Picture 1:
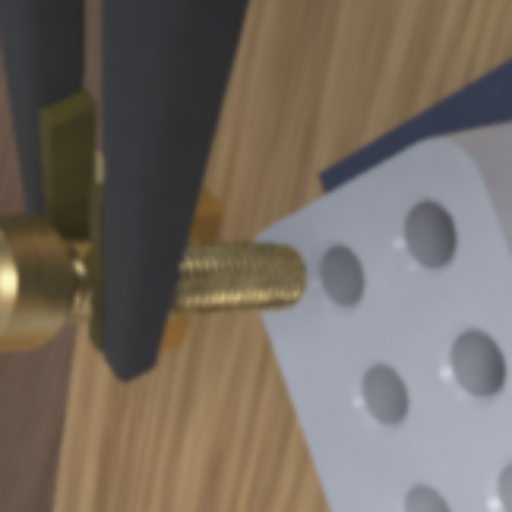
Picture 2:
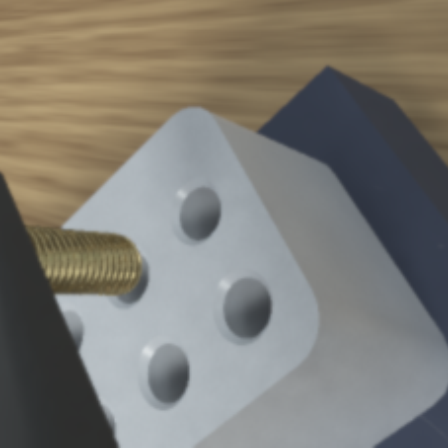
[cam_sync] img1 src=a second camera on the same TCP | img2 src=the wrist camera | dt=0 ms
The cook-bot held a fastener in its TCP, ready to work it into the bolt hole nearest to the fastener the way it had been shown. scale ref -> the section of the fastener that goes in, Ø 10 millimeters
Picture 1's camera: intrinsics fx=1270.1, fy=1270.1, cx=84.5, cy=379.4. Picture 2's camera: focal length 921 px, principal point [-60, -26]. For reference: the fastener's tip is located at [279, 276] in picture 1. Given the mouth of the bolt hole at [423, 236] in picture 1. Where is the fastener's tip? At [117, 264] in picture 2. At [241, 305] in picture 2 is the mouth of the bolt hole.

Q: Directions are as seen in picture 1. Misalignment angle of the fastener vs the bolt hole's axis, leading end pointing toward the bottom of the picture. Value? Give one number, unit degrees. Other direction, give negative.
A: 8
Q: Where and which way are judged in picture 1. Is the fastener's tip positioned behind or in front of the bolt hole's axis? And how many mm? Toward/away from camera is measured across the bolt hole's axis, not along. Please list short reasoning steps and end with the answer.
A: Picture 1: leading end at [279, 276], bolt hole at [423, 236]
Picture 2: leading end at [117, 264], bolt hole at [241, 305]
Let g be the gap along the axis, d the offset away from picture 1's camera, and s the offset downward in picture 1
s ≈ 0.4 mm
In picture 1 it looks 20.6 mm out along the axis: 0.68 g + 0.73 d = 20.6
In picture 2 it looks -0.2 mm across the axis (down is positive): -0.77 d + 0.64 s = -0.2
Solving: g = 29.7 mm, d = 0.6 mm
Answer: Behind, 0.6 mm
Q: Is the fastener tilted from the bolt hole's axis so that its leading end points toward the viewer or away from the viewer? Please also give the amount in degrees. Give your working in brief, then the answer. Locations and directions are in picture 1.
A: If it were straight, the fastener would be seen about 49° from end-on
It's seen about 33° from end-on
Its tail end leans 49 - 33 = 16° toward the viewer, so its leading end points away from the viewer
Answer: Away, 16°
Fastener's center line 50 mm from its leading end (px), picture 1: [37, 281]
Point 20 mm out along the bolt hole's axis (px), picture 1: [330, 260]
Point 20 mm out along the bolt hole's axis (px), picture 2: [161, 280]
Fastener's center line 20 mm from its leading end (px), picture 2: [44, 260]
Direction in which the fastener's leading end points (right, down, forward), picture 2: [0.68, 0.25, 0.70]
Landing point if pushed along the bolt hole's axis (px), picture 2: [239, 303]
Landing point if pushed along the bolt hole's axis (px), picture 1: [421, 239]
